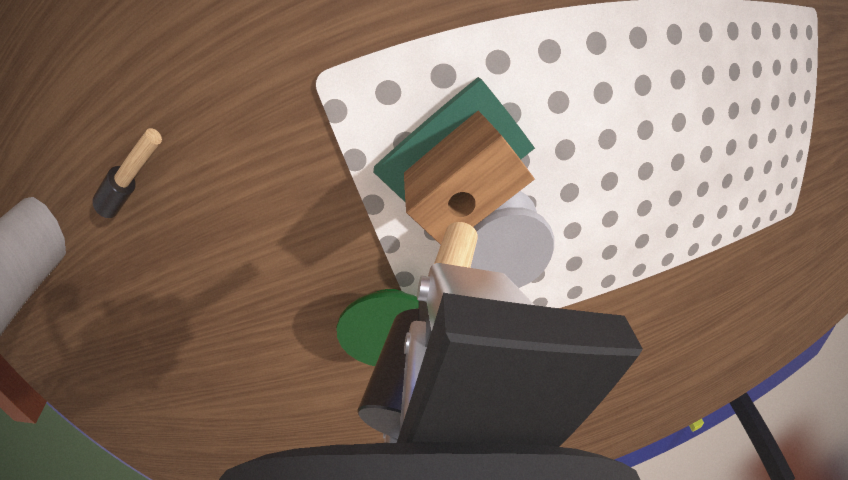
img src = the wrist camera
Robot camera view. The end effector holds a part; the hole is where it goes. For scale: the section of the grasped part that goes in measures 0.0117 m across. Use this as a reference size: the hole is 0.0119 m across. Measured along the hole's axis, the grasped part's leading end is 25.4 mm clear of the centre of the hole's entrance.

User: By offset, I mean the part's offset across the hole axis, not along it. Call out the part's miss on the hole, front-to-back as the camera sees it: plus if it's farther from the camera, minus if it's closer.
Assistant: -2.4 mm
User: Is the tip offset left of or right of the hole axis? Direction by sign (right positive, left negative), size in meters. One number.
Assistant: -0.0037
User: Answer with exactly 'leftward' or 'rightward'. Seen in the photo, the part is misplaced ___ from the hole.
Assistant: leftward
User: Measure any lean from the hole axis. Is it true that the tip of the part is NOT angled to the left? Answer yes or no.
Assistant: yes
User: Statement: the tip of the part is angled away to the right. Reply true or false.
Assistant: true
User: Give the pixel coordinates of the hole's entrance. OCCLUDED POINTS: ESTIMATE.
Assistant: [461, 204]
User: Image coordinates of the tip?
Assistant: [461, 234]
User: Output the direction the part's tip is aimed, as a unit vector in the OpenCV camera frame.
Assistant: [0.26, -0.64, 0.72]
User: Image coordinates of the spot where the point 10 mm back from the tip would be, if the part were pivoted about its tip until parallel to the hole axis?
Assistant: [466, 250]
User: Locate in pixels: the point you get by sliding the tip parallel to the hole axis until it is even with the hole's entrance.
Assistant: [451, 202]
